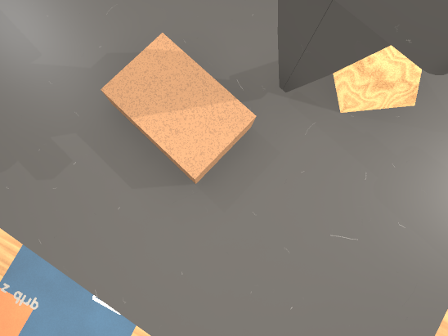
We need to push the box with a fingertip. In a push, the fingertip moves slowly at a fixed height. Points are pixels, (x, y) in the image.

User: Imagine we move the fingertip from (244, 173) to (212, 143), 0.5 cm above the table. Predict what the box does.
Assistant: It slides along with almost no turn.
